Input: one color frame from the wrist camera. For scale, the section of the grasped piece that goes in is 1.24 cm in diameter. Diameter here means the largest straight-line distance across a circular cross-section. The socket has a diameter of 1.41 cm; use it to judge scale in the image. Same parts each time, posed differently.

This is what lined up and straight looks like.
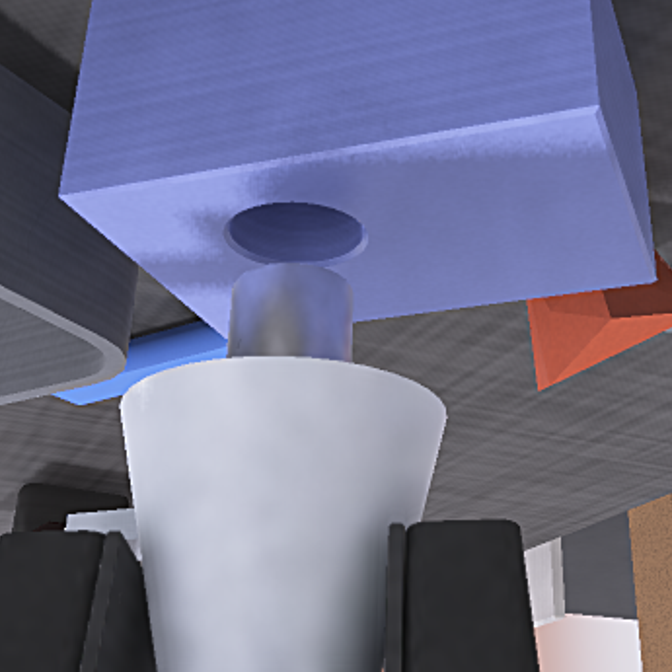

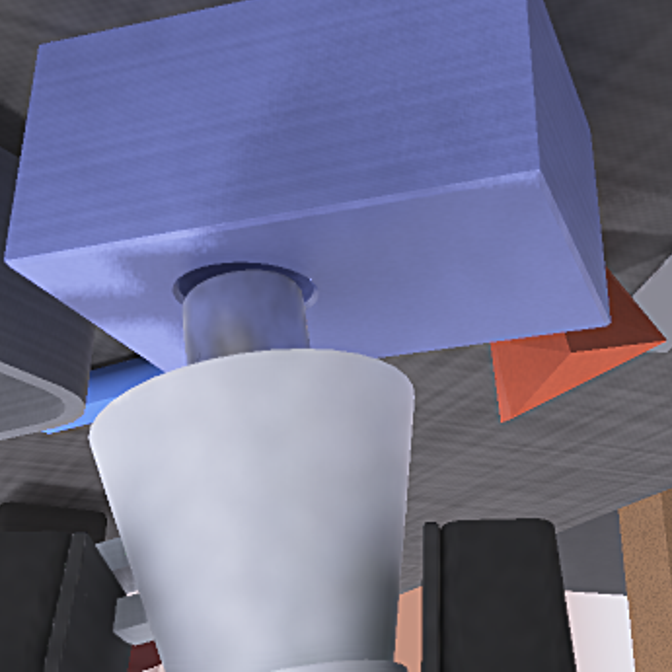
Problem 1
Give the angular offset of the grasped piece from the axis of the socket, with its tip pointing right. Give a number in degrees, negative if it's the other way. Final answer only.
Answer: -8
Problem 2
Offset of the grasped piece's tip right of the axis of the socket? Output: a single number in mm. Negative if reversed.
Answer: -0.4
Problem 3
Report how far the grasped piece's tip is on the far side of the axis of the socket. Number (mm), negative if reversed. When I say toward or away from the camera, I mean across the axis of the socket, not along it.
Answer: -1.6
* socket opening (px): (246, 293)

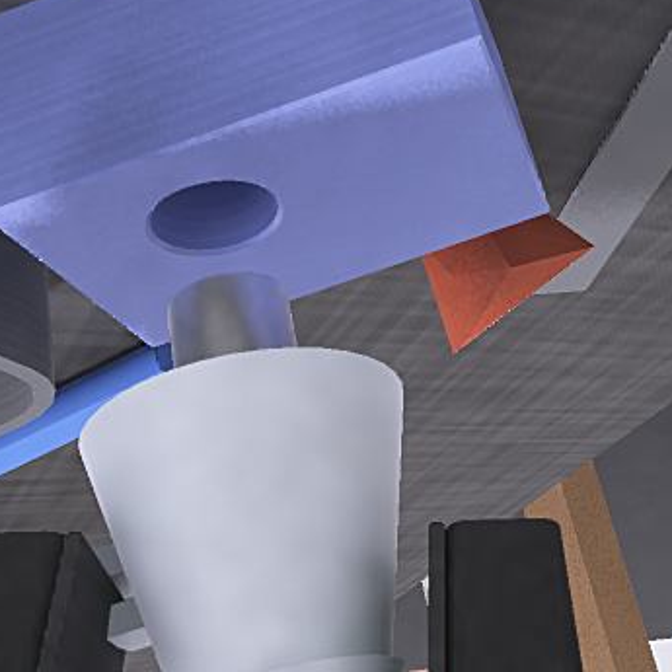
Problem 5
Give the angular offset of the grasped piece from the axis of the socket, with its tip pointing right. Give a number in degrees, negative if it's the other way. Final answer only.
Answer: 0
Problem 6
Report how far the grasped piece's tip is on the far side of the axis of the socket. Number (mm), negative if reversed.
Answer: -2.9
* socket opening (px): (215, 220)
